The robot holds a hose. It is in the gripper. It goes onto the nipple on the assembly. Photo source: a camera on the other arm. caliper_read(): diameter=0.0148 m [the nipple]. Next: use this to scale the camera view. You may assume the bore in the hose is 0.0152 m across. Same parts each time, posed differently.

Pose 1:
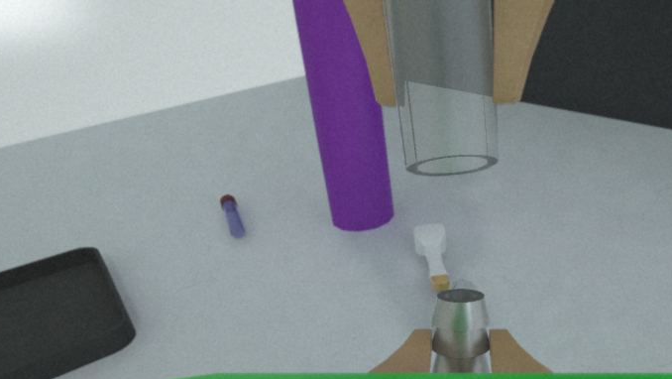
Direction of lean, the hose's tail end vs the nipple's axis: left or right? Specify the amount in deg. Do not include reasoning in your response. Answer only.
Left, 5 deg

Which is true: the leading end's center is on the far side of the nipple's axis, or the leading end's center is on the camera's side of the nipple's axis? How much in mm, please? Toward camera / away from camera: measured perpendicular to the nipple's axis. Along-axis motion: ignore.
Camera's side, 8.1 mm

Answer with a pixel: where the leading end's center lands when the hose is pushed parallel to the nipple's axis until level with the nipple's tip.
(452, 305)

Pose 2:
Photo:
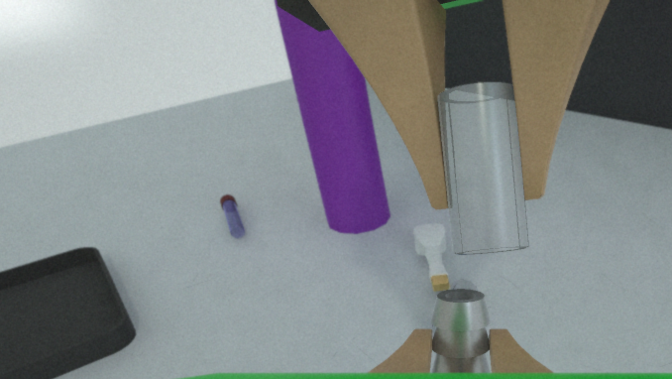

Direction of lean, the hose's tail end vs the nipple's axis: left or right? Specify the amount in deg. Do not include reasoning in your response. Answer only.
Left, 6 deg

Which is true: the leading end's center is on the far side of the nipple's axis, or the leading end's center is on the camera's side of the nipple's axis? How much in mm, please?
Far side, 12.9 mm

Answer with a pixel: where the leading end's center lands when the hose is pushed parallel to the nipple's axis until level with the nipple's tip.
(490, 281)

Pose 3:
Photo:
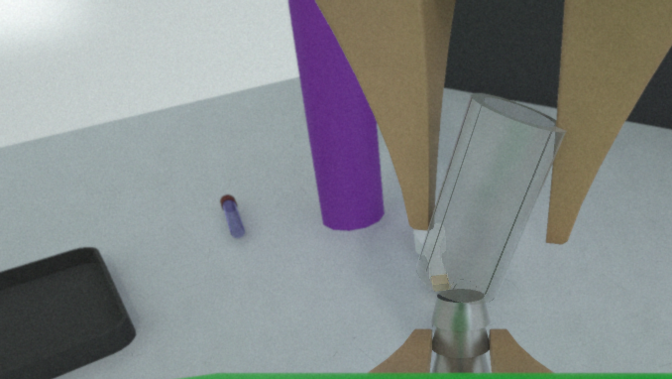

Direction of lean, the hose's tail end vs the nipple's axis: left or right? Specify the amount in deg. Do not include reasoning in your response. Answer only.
Right, 18 deg

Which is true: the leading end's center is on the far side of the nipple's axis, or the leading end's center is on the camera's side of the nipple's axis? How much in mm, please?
Camera's side, 3.0 mm

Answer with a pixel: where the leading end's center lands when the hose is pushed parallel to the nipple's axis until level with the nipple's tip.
(457, 299)

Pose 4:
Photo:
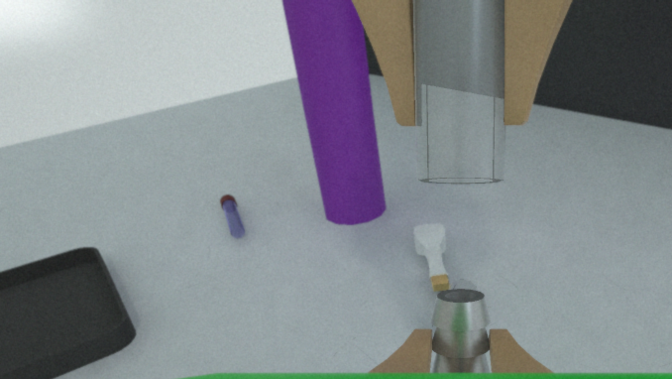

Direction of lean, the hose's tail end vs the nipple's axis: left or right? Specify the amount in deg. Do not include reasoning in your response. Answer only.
0 deg

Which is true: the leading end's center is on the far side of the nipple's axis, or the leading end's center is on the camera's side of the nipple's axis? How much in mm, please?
0.0 mm

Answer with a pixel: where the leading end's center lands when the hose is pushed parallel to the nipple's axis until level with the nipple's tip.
(460, 295)

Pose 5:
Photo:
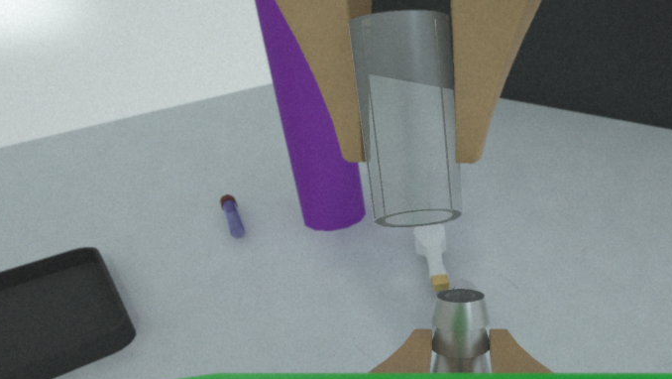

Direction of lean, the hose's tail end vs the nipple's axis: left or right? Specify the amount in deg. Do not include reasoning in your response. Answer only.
Left, 5 deg

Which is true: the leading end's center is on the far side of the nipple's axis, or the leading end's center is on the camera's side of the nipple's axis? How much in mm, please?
Camera's side, 4.6 mm

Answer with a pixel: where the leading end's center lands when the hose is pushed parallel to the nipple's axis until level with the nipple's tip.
(420, 301)

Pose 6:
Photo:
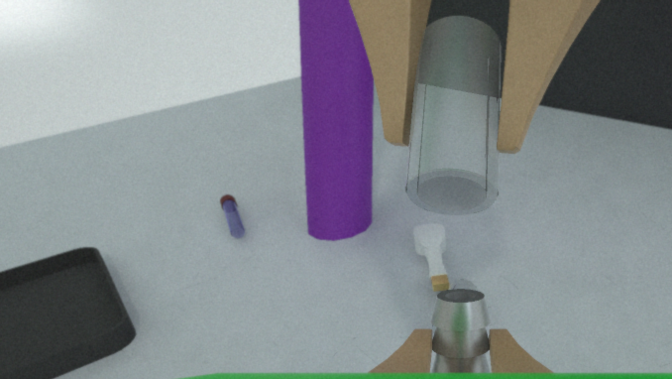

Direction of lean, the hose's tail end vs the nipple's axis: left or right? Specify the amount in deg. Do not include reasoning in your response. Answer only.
Right, 3 deg

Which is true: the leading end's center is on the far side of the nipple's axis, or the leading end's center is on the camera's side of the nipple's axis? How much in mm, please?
Camera's side, 7.4 mm

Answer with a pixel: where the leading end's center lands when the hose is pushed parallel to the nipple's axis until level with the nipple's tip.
(452, 304)

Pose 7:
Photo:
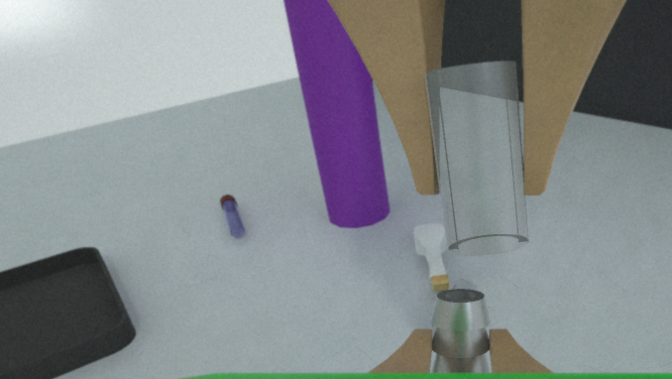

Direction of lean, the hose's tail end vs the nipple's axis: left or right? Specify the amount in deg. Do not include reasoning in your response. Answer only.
Left, 7 deg

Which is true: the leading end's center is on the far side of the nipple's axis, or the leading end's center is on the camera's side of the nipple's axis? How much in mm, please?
Far side, 3.6 mm

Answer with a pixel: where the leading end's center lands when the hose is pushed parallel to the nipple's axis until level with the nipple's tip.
(487, 291)

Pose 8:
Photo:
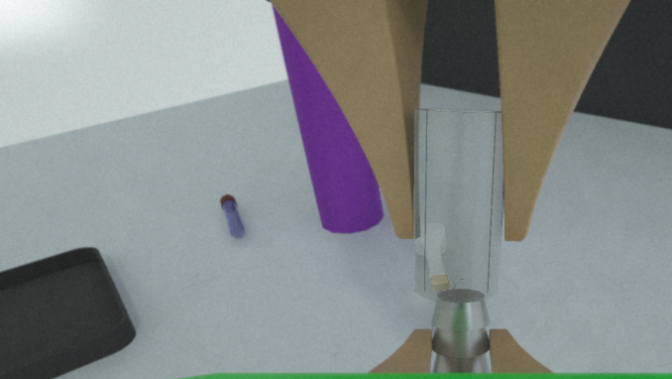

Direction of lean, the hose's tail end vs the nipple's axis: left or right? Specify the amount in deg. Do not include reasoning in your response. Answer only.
Right, 2 deg

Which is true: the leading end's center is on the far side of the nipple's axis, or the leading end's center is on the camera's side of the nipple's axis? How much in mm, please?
Camera's side, 2.8 mm

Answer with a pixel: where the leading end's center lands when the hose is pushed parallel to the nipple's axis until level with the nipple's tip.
(456, 298)
